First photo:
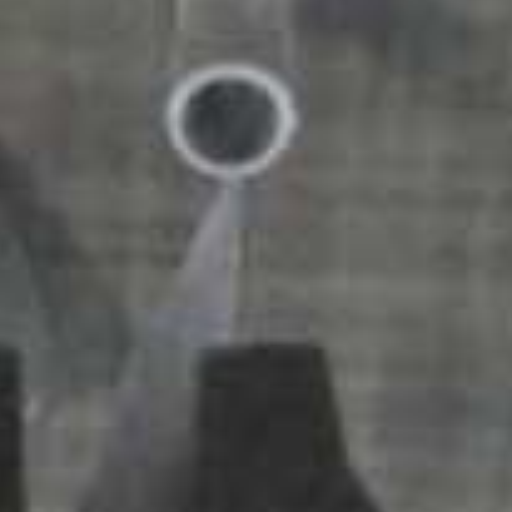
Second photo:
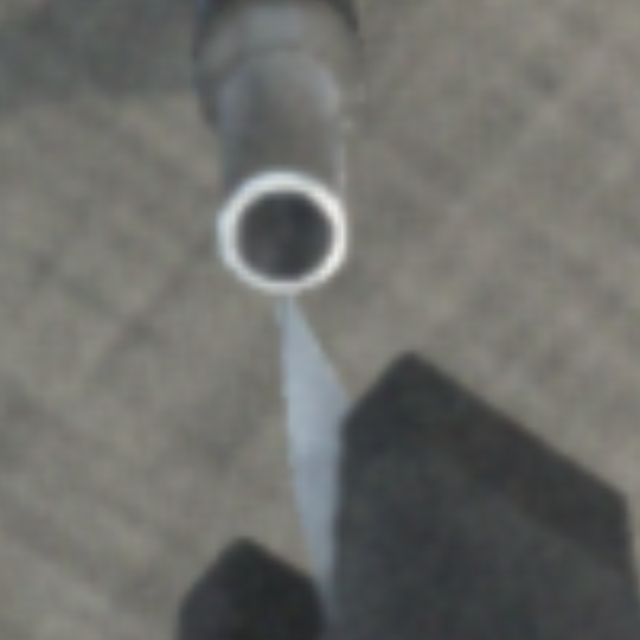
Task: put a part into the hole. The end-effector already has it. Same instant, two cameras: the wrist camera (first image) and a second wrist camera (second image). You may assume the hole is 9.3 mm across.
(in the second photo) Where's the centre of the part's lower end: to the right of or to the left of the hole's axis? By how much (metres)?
0.000 m

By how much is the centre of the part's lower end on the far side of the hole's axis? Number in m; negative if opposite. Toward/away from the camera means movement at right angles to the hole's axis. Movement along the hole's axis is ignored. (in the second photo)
+0.001

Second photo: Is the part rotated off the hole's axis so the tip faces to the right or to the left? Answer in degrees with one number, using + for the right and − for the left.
-5.7

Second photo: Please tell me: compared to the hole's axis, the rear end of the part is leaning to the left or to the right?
Right

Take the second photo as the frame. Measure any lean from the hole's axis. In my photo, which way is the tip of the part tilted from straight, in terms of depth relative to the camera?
Away from the camera

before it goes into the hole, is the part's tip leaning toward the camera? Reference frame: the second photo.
no
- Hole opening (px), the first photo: (230, 122)
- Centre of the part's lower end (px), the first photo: (236, 177)
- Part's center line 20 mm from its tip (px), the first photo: (205, 284)
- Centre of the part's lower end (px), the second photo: (285, 301)
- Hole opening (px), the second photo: (284, 236)
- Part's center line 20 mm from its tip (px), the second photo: (315, 398)
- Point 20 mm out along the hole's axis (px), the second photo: (288, 335)
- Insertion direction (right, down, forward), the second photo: [-0.07, -0.47, 0.88]
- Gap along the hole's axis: 0.012 m
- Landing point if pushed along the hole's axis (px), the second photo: (283, 242)
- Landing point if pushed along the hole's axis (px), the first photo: (237, 119)
